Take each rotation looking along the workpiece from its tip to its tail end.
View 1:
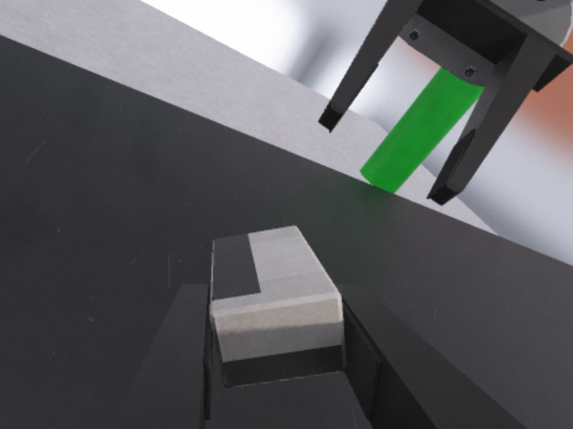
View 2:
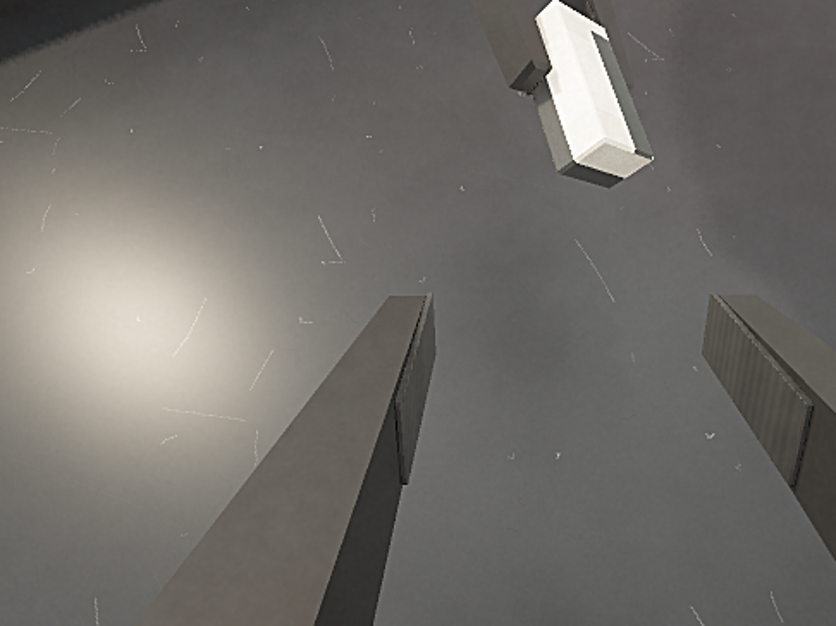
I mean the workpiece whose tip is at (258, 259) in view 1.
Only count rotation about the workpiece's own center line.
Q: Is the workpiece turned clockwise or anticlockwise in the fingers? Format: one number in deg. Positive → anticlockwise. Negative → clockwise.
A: -10

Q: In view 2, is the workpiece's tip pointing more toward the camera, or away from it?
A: Toward

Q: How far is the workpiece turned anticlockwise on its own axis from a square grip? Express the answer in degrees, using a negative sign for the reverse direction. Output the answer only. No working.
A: -10
